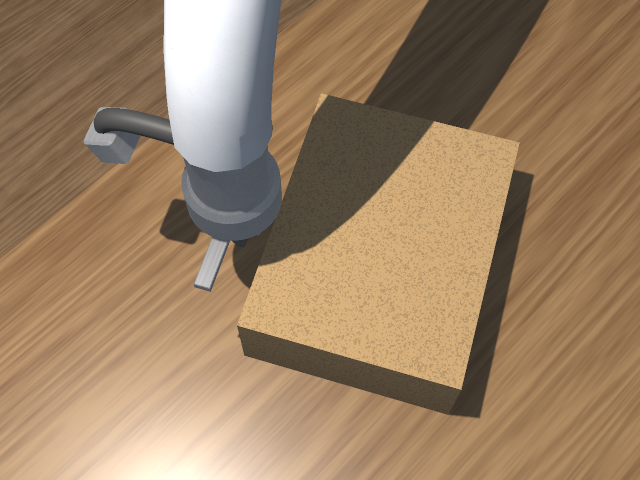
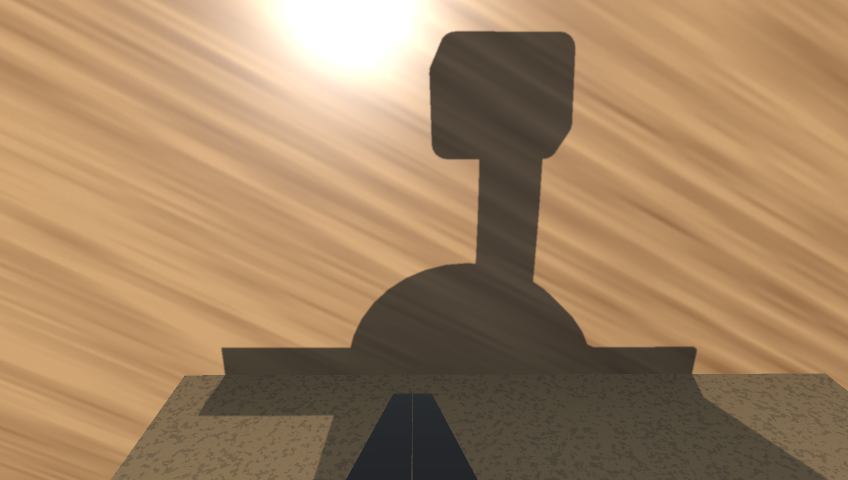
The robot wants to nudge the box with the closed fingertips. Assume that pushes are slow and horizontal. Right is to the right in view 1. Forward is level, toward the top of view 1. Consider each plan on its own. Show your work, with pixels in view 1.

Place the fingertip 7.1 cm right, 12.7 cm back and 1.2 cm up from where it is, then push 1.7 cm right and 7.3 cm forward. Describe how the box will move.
Center of mass: (382, 248)
Path: (342, 410) to (366, 305)
Looking along the push, its line passes 0.2 cm left of the center of mass.
That leaves almost no lever to turn it.
Answer: It slides along with almost no turn.

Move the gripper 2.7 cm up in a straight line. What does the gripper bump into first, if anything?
Path of the gripper's tip: (242, 242) to (239, 226)
Height above the table: 4.1 cm to 6.8 cm
Nothing is in the way.
Answer: Nothing

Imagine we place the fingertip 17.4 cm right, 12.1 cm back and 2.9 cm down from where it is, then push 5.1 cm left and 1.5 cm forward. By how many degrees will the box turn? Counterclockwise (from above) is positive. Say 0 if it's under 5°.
Center of mass: (382, 248)
Path: (489, 418) to (415, 396)
Looking along the push, its line passes 9.5 cm left of the center of mass.
Pushing on the left turns it clockwise.
Answer: -13

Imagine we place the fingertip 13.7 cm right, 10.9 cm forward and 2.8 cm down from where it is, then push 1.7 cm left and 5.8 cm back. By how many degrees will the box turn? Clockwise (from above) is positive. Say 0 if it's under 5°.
Center of mass: (382, 248)
Path: (420, 136) to (401, 199)
Looking along the push, its line passes 0.2 cm left of the center of mass.
That leaves almost no lever to turn it.
Answer: 0

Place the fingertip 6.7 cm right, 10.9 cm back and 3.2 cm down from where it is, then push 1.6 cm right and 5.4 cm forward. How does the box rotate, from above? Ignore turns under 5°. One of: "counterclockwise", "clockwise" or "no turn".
Center of mass: (382, 248)
Path: (334, 401) to (356, 328)
Looking along the push, its line passes 0.3 cm left of the center of mass.
That leaves almost no lever to turn it.
Answer: no turn

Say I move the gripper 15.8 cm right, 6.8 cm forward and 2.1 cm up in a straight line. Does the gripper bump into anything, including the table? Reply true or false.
Path of the gripper's tip: (242, 242) to (457, 147)
Height above the table: 4.1 cm to 6.3 cm
After 2.1 cm, a finger hits the box at (275, 221).
Answer: true

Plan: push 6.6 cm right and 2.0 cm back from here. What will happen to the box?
Center of mass: (382, 248)
Path: (242, 242) to (334, 267)
Looking along the push, its line passes 2.9 cm right of the center of mass.
Pushing on the right turns it counterclockwise.
Answer: It slides, and turns counterclockwise by about 10° (seen from above).

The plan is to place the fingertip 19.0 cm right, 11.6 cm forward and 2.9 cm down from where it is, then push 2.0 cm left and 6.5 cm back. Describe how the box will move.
Center of mass: (382, 248)
Path: (484, 129) to (466, 199)
Looking along the push, its line passes 5.0 cm left of the center of mass.
Pushing on the left turns it clockwise.
Answer: It slides, and turns clockwise by about 10° (seen from above).
